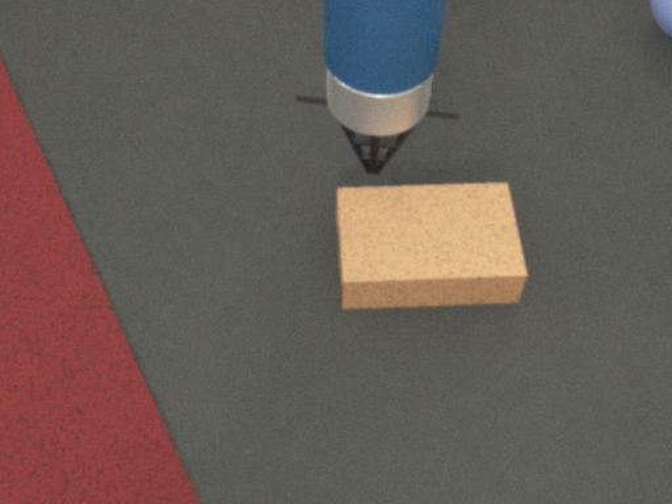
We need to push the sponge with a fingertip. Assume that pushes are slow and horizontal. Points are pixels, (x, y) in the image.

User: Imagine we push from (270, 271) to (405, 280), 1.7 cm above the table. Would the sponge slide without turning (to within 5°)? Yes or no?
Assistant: No
